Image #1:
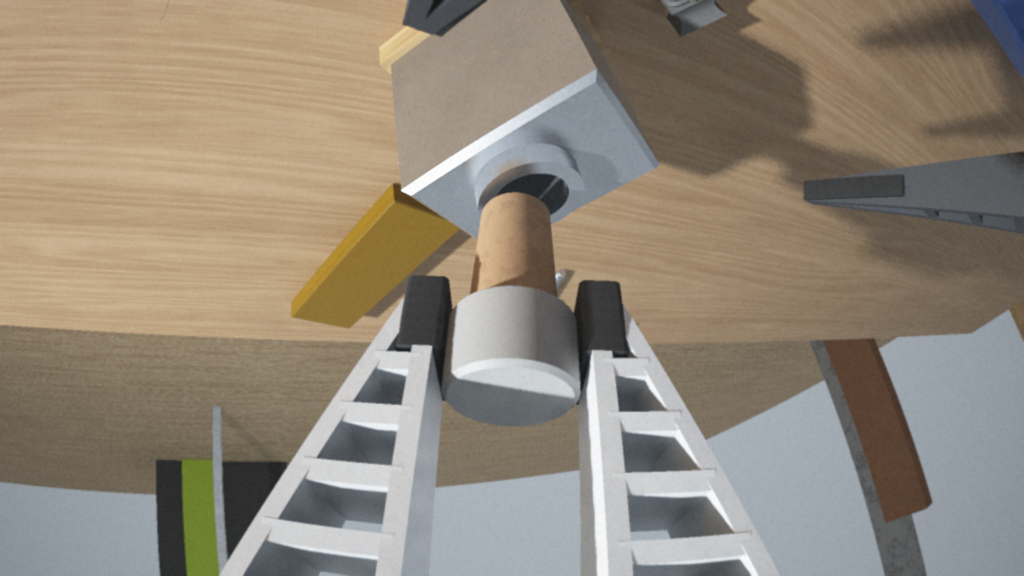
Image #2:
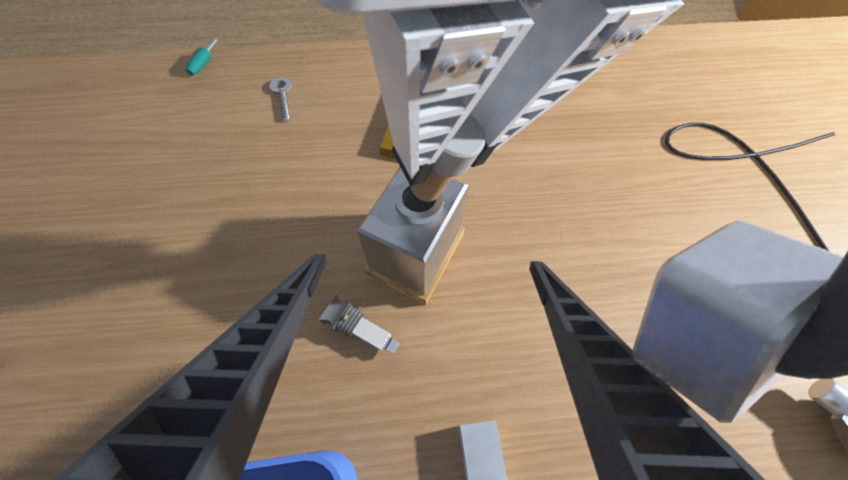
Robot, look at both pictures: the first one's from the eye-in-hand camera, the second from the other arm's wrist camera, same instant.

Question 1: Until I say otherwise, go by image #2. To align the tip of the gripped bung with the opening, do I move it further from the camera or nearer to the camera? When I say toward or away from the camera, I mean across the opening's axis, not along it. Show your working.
Image #2: tip at [425, 187], opening at [419, 197]
Image #1: tip at [515, 218], opening at [531, 199]
Let g be the gap along the axis, d the offset away from image #2's camera, and s the offset to the right in image #2
s ≈ 3.5 mm
In image #2 it looks 4.9 mm out along the axis: 0.54 g + 0.84 d - 0.01 s = 4.9
In image #1 it looks 3.3 mm out along the axis: 0.8 g + 0.46 d - 0.4 s = 3.3
Solving: g = 4.0 mm, d = 3.3 mm
Answer: nearer

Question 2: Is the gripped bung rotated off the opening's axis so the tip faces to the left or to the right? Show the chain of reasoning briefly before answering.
Tip at [425, 187]
30 mm back along its center line: [445, 153]
If it were straight, that would be at [426, 149]
The difference has a component of 18.8 px to the right
At about 2.26 px/mm, that's 18.8 / 2.26 = 8.3 mm
Its back end leans asin(8.3 / 30) = 16° that way, so its tip points to the left
Answer: left

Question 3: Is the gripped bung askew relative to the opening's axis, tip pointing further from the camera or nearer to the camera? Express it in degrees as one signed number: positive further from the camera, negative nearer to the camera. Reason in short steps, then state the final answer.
Tip at [425, 187]
30 mm back along its center line: [445, 153]
If it were straight, that would be at [426, 149]
The difference has a component of 2.6 px nearer to the camera
At about 1.8 px/mm, that's 2.6 / 1.8 = 1.4 mm
Its back end leans asin(1.4 / 30) = 3° that way, so its tip points further from the camera
Answer: 3
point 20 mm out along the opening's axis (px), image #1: [552, 271]
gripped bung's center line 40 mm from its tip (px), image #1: [511, 370]
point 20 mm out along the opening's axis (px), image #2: [418, 174]
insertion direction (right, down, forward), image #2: [0.00, 0.44, 0.90]
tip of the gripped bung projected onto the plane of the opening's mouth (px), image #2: [425, 191]
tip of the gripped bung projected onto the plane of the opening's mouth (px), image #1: [512, 205]
